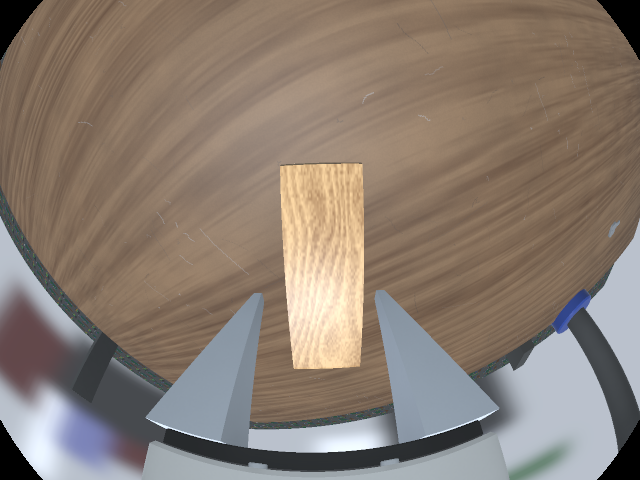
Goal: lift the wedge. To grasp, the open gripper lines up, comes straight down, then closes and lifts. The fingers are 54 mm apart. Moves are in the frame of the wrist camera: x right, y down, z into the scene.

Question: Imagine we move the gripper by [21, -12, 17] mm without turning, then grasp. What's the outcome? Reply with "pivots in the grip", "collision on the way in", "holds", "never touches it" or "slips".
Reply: collision on the way in
